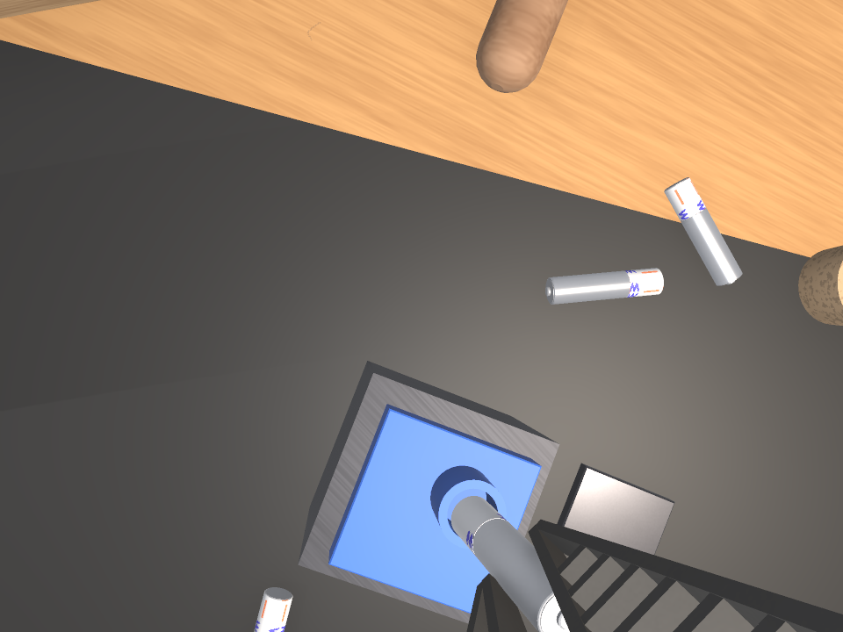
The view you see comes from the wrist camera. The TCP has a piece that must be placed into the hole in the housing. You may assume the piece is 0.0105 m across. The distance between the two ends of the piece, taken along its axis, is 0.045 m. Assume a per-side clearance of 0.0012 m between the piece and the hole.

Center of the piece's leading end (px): [470, 516]
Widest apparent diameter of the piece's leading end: 42 px
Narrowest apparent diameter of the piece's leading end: 36 px
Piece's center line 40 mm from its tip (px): [553, 604]
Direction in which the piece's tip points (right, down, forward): [-0.31, -0.11, 0.95]
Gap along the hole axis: 6 mm
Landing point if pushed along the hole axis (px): [466, 508]

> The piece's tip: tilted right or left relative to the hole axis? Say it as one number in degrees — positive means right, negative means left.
-11

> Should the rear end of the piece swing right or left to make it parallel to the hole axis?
Left

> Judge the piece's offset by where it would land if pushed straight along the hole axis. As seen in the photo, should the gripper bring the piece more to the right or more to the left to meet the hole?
It should bring it more to the right.

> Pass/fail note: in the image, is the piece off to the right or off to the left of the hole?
Off to the left

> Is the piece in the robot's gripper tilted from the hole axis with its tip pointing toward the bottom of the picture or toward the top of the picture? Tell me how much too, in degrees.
Up, 7 degrees

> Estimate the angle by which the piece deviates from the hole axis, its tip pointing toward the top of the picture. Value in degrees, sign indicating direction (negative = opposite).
7

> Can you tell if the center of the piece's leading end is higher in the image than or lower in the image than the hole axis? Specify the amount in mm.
Higher, 2 mm

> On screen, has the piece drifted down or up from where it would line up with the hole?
Up
